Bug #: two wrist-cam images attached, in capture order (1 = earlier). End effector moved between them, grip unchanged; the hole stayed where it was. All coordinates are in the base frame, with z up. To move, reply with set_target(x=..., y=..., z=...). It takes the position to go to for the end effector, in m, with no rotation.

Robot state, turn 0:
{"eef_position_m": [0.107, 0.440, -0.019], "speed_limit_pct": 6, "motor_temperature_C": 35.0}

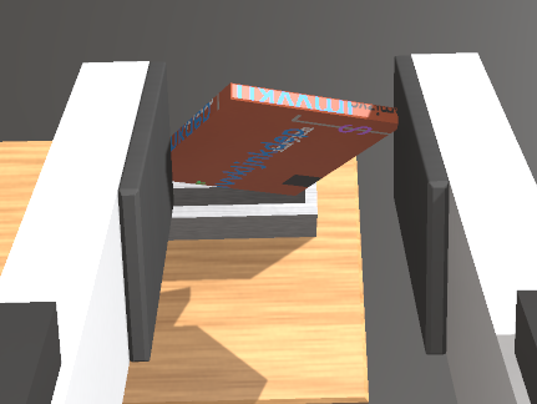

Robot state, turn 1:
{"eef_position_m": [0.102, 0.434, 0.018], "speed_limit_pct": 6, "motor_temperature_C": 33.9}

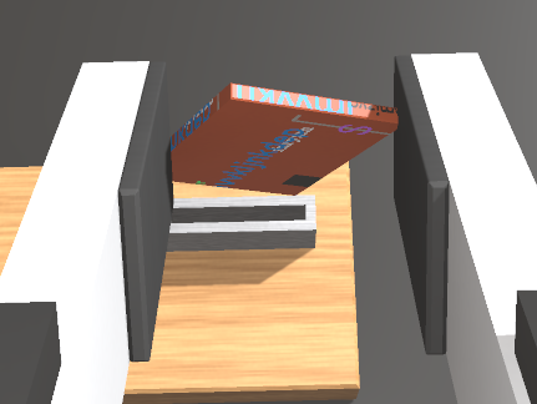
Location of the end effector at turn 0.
[0.107, 0.440, -0.019]
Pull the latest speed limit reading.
6%
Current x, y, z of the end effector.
[0.102, 0.434, 0.018]
